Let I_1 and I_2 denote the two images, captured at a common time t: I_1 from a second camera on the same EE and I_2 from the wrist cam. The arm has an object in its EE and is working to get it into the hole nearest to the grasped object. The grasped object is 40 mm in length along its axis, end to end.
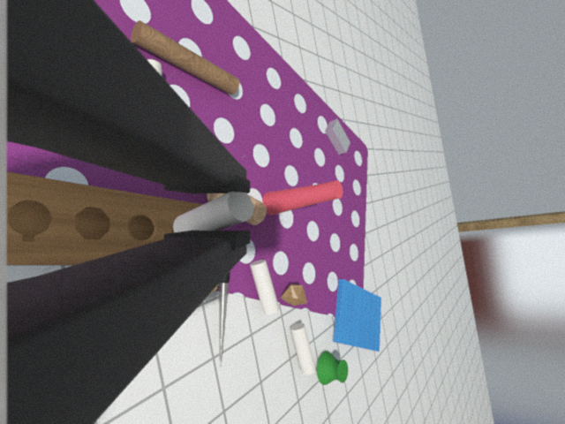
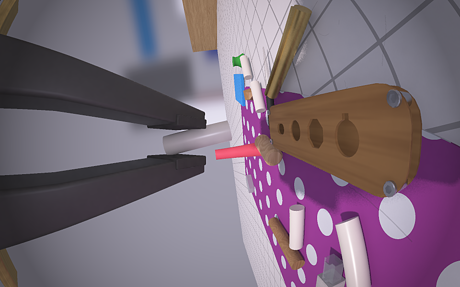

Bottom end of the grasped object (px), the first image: (185, 228)
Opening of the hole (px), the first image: (142, 227)
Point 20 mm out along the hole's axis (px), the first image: (162, 223)
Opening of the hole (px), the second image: (294, 130)
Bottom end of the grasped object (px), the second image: (229, 130)
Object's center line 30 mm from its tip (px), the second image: (180, 142)
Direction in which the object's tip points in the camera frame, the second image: [0.96, -0.24, 0.11]
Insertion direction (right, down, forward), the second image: [0.99, -0.13, 0.08]
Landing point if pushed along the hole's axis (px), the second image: (294, 123)
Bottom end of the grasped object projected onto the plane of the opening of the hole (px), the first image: (139, 236)
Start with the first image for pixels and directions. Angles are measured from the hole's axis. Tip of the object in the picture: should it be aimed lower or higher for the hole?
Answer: higher
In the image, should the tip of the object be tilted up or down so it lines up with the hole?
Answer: up
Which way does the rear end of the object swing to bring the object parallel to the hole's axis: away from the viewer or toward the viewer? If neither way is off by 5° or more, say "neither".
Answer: neither
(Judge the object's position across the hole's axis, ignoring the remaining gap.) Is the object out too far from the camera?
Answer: No
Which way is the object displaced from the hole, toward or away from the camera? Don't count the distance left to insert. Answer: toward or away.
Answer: toward
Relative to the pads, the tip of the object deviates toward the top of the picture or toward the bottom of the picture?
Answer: Down
